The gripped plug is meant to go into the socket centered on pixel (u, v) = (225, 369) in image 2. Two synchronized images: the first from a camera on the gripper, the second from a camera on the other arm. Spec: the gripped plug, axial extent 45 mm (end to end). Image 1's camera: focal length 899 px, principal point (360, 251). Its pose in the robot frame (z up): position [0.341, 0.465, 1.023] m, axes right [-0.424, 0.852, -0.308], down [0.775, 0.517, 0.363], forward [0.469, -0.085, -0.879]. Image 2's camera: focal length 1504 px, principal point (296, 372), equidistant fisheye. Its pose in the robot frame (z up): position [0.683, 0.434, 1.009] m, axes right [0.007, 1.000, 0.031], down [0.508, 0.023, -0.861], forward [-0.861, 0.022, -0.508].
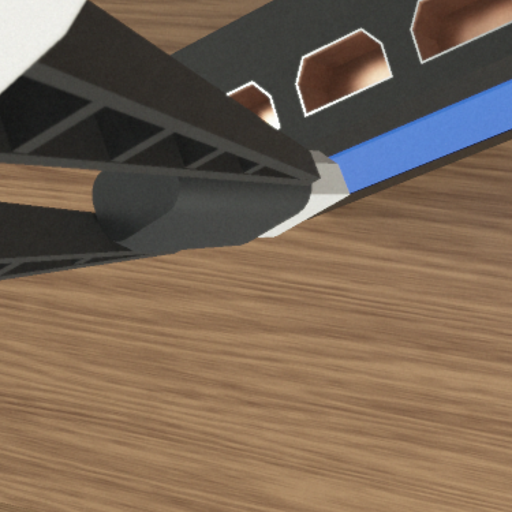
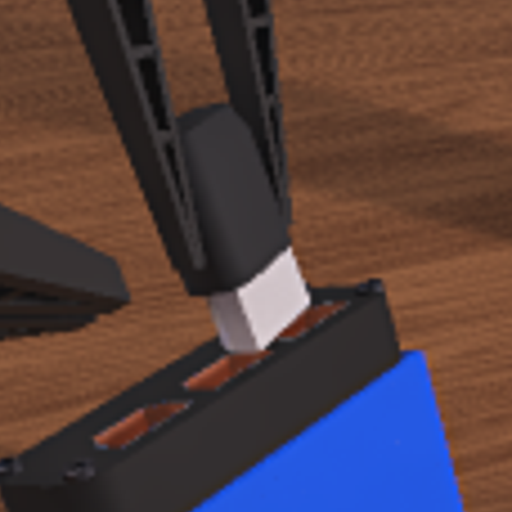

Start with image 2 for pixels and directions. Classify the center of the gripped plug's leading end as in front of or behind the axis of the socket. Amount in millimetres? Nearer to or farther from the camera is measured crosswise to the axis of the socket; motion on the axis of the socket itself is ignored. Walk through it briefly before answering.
Image 2: leading end at (264, 329), socket at (225, 369)
Image 1: leading end at (303, 191), socket at (339, 69)
Let g be the gap along the axis, d the offset away from image 2's camera, and s the offset to the right in image 2
s ≈ 10.2 mm
In image 2 it looks 5.3 mm out along the axis: 0.96 g + 0.28 d = 5.3
In image 1 it looks 24.9 mm across the axis (down is positive): -0.99 d + 0.1 s = 24.9
Solving: g = 12.6 mm, d = -24.1 mm
So: in front, 24.1 mm
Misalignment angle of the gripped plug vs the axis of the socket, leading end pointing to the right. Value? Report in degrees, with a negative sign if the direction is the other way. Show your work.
Leading end at (264, 329)
30 mm back along its center line: (211, 193)
If it were straight, that would be at (223, 186)
The difference has a component of 13.4 px to the left
At about 5.18 px/mm, that's 13.4 / 5.18 = 2.6 mm
Its tail end leans asin(2.6 / 30) = 5° that way, so its leading end points to the right
So: 5
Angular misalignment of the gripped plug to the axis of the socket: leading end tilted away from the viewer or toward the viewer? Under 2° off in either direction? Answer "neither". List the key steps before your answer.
If it were straight, the gripped plug would be seen about 75° from end-on
It's seen about 70° from end-on
Its tail end leans 75 - 70 = 5° toward the viewer, so its leading end points away from the viewer
So: away
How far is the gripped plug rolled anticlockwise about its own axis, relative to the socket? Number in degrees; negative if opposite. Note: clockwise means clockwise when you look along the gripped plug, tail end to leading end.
5
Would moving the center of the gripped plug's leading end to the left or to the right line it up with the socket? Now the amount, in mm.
left, 10.2 mm
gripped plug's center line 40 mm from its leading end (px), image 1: (156, 191)
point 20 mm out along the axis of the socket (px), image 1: (291, 53)
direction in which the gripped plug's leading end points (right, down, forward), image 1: [0.54, -0.06, 0.84]
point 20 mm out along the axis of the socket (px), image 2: (199, 283)
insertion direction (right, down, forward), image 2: [0.26, 0.92, 0.29]
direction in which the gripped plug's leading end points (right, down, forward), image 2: [0.33, 0.87, 0.37]
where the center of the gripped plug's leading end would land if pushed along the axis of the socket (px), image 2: (281, 387)
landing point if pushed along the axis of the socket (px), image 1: (332, 193)
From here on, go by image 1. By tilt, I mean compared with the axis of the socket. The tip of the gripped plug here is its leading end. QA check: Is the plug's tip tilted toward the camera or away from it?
The tip is tilted 6° toward the camera.
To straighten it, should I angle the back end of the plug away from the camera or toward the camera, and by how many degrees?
Toward the camera, 6 degrees
